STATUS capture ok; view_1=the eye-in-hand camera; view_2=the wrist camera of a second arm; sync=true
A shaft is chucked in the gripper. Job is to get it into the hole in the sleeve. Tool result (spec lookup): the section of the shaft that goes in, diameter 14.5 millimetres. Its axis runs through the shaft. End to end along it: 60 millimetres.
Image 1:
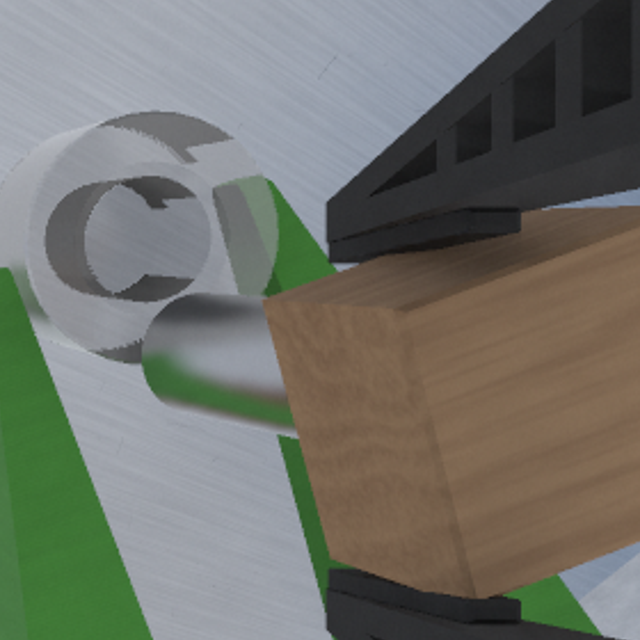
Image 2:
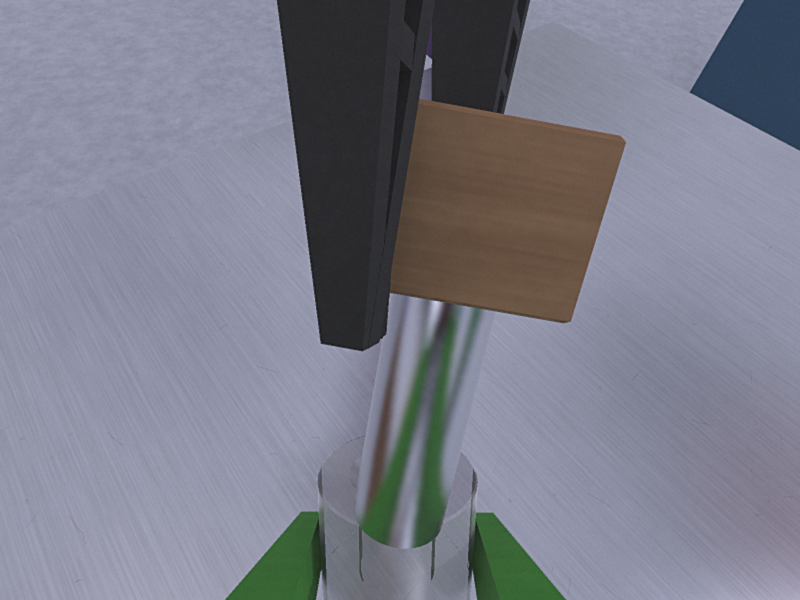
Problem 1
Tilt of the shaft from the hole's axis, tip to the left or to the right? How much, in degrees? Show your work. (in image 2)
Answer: Tip at (397, 514)
50 mm back along its center line: (463, 203)
If it were straight, that would be at (400, 196)
The difference has a component of 62.2 px to the right
At about 7.71 px/mm, that's 62.2 / 7.71 = 8.1 mm
Its back end leans asin(8.1 / 50) = 9° that way, so its tip points to the left
=> 9° left

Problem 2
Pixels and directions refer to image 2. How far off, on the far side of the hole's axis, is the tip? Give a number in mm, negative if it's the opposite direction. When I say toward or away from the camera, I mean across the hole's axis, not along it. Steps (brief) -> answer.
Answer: Image 2: tip at (397, 514), hole at (397, 472)
Image 1: tip at (196, 353), hole at (151, 239)
Let g be the gap along the axis, d the offset away from image 2's camera, and s the offset to the right in image 2
s ≈ 0.0 mm
In image 2 it looks -6.4 mm out along the axis: 0.81 g + 0.58 d = -6.4
In image 1 it looks 13.4 mm across the axis (down is positive): -0.94 d - 0.35 s = 13.4
Solving: g = 2.3 mm, d = -14.3 mm
=> -14.3
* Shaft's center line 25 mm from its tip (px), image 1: (318, 370)
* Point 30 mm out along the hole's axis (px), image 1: (243, 240)
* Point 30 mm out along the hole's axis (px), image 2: (399, 323)
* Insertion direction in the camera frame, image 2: [-0.01, 0.96, 0.27]
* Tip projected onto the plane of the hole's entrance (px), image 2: (397, 527)
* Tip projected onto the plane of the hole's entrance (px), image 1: (189, 351)
